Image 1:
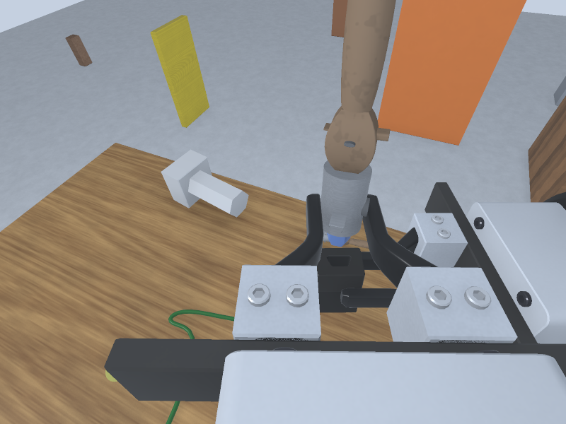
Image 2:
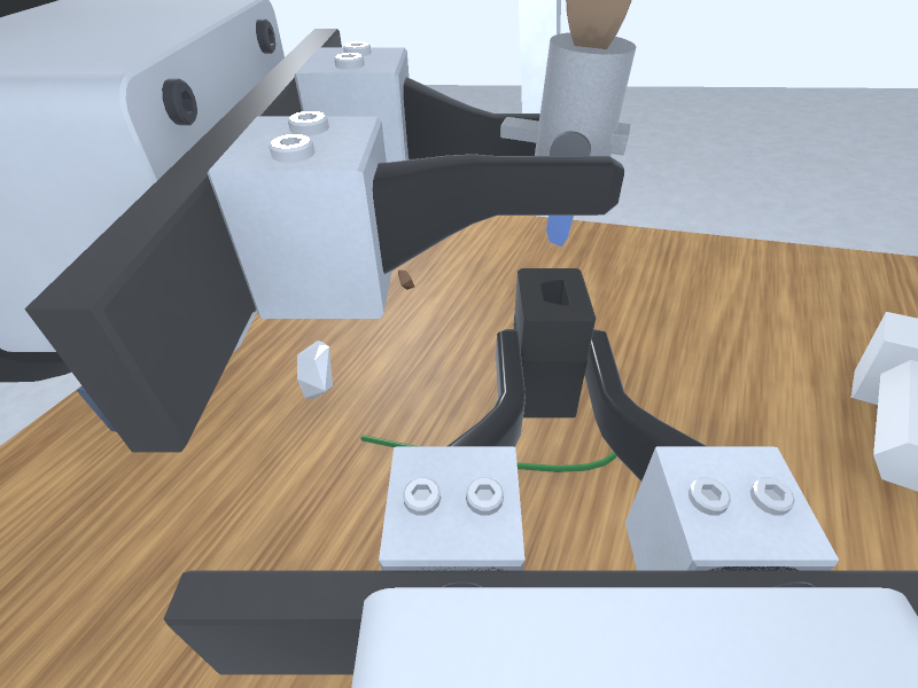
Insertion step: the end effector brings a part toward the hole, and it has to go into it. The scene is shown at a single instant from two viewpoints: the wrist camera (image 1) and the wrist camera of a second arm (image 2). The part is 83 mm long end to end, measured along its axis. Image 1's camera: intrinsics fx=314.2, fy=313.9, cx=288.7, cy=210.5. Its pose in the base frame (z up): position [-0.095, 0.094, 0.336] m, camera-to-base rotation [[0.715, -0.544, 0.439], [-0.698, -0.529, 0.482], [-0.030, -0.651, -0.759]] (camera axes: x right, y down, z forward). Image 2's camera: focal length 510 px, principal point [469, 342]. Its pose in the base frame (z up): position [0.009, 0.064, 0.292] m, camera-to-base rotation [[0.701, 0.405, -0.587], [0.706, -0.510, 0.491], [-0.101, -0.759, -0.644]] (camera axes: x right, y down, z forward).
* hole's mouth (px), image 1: [339, 260]
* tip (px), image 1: [337, 243]
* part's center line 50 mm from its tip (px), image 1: [357, 101]
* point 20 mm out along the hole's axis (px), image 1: [344, 223]
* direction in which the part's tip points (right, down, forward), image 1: [0.00, 0.75, 0.66]
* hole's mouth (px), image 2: [554, 291]
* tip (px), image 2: [557, 238]
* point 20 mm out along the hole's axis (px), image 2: [567, 191]
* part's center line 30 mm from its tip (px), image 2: [591, 50]
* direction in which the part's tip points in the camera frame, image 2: [-0.05, 0.74, 0.67]
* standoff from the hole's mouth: 10 mm
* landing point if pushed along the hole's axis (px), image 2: [551, 286]
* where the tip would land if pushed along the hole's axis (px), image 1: [334, 261]

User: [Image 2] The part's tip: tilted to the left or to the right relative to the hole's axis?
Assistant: left

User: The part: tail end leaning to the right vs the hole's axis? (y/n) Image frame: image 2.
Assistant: yes

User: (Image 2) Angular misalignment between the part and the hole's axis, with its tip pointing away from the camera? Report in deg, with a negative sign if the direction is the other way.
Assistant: 1

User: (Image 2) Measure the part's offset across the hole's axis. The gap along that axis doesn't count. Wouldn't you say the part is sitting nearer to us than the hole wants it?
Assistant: No

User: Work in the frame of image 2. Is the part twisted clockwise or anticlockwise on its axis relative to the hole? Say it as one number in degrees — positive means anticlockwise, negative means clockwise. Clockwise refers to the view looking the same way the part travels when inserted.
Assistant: -16

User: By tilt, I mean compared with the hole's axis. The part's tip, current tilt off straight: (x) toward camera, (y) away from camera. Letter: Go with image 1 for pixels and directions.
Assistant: x

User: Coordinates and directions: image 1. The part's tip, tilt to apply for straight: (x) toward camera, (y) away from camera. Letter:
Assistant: y
